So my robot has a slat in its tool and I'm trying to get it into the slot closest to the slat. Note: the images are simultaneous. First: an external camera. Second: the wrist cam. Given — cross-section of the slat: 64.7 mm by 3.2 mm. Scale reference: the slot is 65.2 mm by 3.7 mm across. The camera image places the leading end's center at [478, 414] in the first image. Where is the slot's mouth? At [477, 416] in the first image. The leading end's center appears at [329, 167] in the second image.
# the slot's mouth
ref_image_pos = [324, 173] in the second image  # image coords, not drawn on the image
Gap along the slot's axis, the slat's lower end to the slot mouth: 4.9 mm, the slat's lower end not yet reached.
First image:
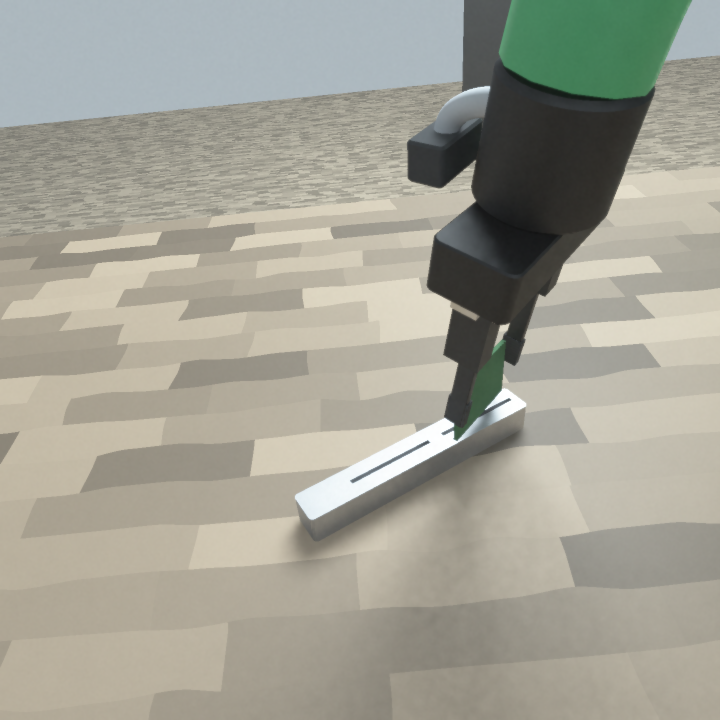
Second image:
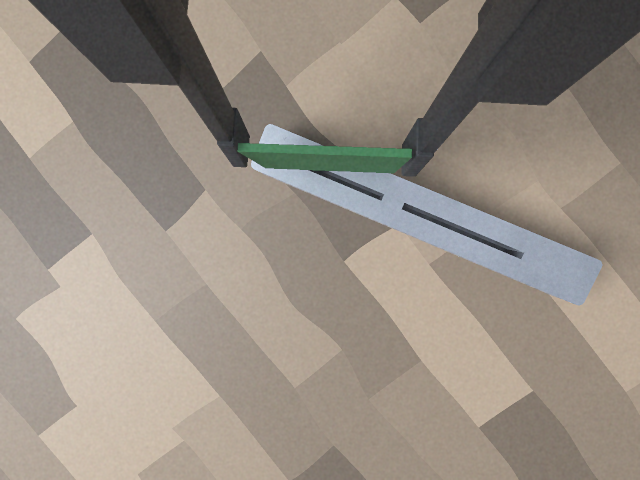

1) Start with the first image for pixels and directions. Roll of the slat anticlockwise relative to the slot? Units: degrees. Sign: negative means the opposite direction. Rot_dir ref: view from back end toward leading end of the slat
20

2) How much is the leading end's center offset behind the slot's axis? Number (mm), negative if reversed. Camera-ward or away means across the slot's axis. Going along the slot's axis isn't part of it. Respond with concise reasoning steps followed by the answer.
Leading end at [478, 414], slot at [477, 416]
Gap along the axis ≈ 4.9 mm
Pushed straight in, it lands at [478, 419]
Its miss has a component of 3.0 px toward the viewer
Scale that way ≈ 0.93 px/mm
Offset = 3.0 / 0.93 = 3.2 mm
Answer: -3.2

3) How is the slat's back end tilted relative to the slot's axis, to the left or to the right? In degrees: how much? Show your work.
Leading end at [478, 414]
30 mm back along its center line: [480, 382]
If it were straight, that would be at [480, 382]
The difference has a component of 0.0 px to the left
At about 1.46 px/mm, that's 0.0 / 1.46 = 0.0 mm
Its back end leans asin(0.0 / 30) = 0° that way
Answer: 0°

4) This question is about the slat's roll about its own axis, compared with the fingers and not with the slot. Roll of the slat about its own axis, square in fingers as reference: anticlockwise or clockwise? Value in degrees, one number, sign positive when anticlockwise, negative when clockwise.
0
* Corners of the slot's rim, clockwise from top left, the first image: [440, 433], [509, 397], [512, 399], [443, 436]
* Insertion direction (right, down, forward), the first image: [0.08, 0.79, 0.60]
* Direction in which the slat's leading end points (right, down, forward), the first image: [0.08, 0.79, 0.60]
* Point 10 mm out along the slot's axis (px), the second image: [323, 170]
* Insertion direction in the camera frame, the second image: [0.07, -0.07, 1.00]
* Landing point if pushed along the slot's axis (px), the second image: [329, 169]

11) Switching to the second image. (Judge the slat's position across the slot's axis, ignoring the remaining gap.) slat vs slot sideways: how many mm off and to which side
2.6 mm, right

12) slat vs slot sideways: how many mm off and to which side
2.6 mm, right
